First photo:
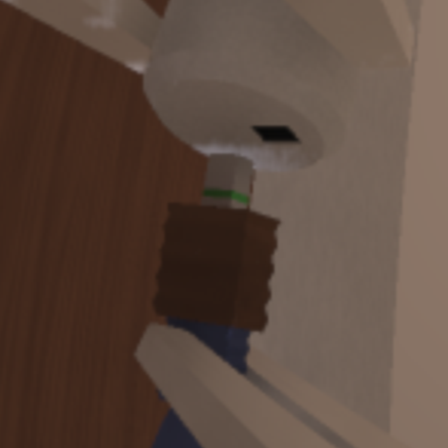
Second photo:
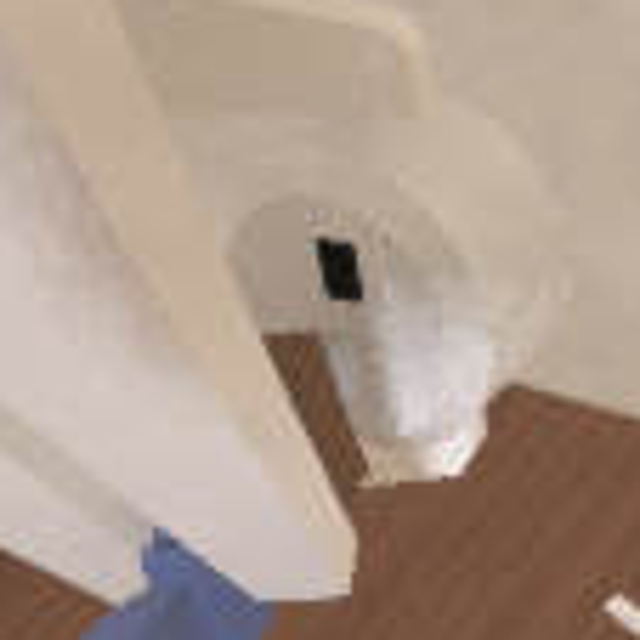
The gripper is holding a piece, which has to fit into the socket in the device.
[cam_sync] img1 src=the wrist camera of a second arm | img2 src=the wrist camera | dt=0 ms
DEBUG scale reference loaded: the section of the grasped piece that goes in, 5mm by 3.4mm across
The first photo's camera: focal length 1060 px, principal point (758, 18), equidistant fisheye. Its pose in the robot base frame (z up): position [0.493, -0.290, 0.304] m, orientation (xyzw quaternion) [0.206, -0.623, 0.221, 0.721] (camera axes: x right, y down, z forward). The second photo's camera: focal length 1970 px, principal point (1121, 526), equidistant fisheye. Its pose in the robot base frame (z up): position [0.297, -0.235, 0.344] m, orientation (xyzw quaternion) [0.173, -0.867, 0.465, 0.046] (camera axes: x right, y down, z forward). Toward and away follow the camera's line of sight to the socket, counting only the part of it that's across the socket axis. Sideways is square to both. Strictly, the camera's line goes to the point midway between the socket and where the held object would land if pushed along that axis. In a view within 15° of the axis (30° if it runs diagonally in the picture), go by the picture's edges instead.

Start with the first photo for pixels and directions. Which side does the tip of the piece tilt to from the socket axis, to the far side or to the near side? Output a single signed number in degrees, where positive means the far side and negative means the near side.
-14

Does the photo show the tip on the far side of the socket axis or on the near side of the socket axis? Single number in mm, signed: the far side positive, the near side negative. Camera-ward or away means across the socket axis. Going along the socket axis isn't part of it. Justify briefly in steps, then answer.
The first photo: tip at (232, 156), socket at (276, 134)
The second photo: tip at (335, 355), socket at (339, 270)
Let g be the gap along the axis, d the offset away from the first photo's camera, and s the offset to the right in the first photo
s ≈ -4.9 mm
In the first photo it looks 4.4 mm out along the axis: 0.9 g + 0.43 d + 0.01 s = 4.4
In the second photo it looks 5.1 mm across the axis (down is positive): 0.95 d - 0.3 s = 5.1
Solving: g = 3.1 mm, d = 3.8 mm
Answer: +3.8

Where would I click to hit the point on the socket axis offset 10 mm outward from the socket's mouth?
(258, 205)

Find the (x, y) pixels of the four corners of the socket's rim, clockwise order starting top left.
(250, 126), (288, 126), (302, 142), (264, 142)

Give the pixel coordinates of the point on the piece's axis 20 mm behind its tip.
(209, 311)

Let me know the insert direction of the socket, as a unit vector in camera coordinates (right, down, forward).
[0.01, -0.81, 0.58]

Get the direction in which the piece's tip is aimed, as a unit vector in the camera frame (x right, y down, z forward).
[0.05, -0.93, 0.35]

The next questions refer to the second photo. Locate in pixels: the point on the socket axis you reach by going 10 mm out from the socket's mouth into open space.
(268, 331)

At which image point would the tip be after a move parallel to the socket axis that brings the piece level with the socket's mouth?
(355, 336)

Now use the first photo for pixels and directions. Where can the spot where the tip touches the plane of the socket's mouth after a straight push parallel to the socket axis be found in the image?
(237, 136)
